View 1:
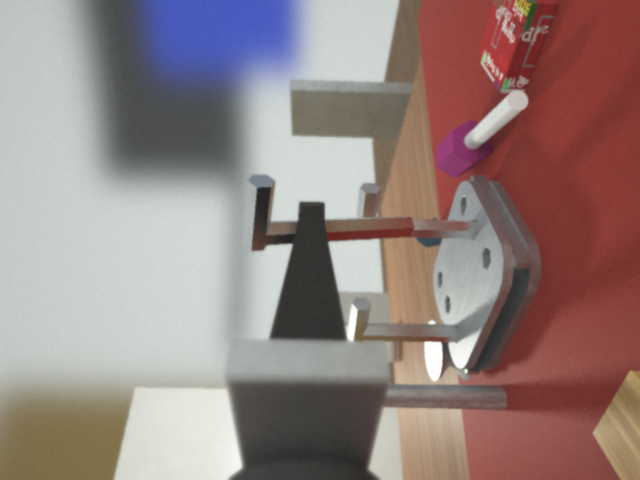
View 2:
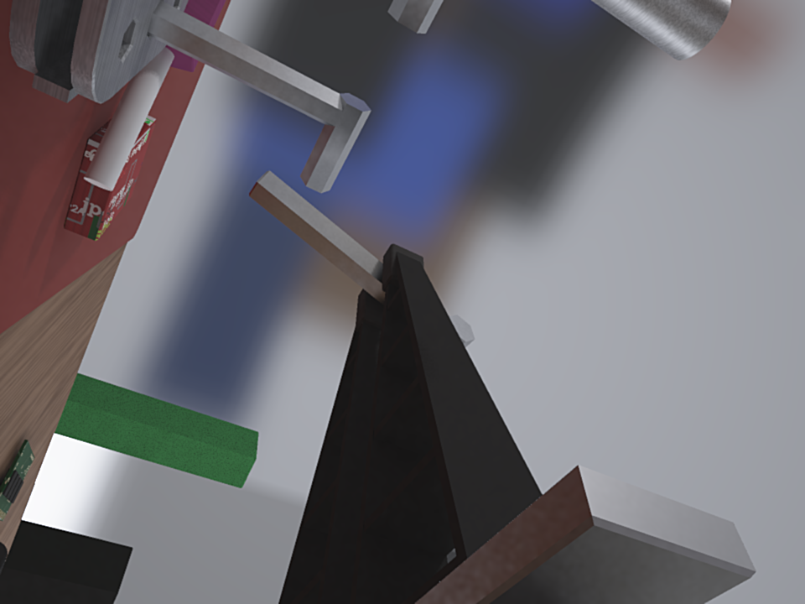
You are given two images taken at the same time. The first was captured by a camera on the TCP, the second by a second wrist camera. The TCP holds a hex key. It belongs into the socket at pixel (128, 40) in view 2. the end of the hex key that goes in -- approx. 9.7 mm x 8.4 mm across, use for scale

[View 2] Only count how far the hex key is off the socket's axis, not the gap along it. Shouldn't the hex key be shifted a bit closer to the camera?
Yes
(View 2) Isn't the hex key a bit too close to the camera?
No
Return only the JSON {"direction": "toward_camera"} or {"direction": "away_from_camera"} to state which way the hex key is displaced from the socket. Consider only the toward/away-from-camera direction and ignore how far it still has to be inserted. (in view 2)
{"direction": "away_from_camera"}
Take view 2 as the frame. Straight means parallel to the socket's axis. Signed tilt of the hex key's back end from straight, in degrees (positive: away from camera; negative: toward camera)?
-12°
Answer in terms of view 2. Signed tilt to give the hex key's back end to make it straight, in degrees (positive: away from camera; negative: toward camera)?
+12°
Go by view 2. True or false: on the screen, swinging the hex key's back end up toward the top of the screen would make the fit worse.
False
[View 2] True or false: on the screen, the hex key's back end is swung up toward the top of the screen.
False
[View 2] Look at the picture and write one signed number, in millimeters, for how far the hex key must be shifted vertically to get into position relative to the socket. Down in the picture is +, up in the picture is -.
-17.5 mm
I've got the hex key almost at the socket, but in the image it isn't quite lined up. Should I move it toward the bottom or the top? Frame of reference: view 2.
top
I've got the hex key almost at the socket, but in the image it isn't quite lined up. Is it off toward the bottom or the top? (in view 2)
bottom
